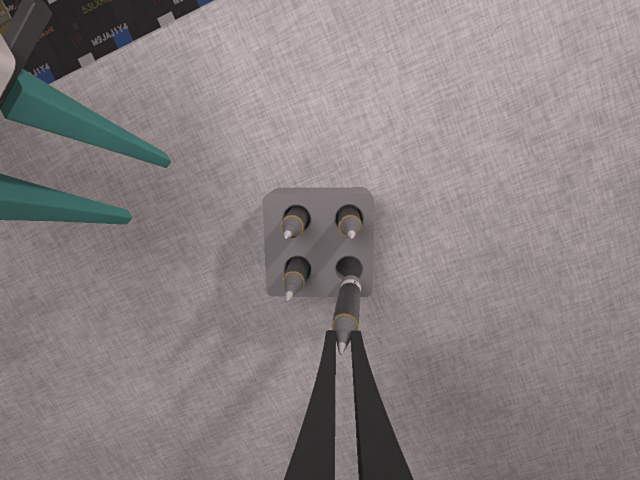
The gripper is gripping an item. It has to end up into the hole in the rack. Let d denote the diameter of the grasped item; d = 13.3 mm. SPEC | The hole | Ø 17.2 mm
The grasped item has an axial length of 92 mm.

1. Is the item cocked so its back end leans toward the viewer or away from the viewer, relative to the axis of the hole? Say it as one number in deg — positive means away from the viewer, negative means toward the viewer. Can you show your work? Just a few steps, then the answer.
Leading end at [351, 284]
50 mm back along its center line: [346, 315]
If it were straight, that would be at [354, 315]
The difference has a component of 1.0 px toward the viewer
At about 1.8 px/mm, that's 1.0 / 1.8 = 0.6 mm
Its back end leans asin(0.6 / 50) = 1° that way, so its leading end points away from the viewer
So: -1
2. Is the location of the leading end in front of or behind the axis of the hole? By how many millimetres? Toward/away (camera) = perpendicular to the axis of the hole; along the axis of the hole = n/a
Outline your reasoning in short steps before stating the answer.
Leading end at [351, 284], hole at [348, 269]
Gap along the axis ≈ 3.9 mm
Pushed straight in, it lands at [350, 282]
Its miss has a component of 13.4 px away from the viewer
Scale that way ≈ 1.48 px/mm
Offset = 13.4 / 1.48 = 9.1 mm
So: 9.1 mm behind
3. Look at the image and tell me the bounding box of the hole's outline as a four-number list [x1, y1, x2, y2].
[335, 256, 362, 282]
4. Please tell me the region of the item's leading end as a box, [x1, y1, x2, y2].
[342, 276, 359, 293]
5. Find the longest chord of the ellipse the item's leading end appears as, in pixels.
18
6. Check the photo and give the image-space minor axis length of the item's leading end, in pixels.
17
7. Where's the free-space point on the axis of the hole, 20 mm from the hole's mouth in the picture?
[349, 279]
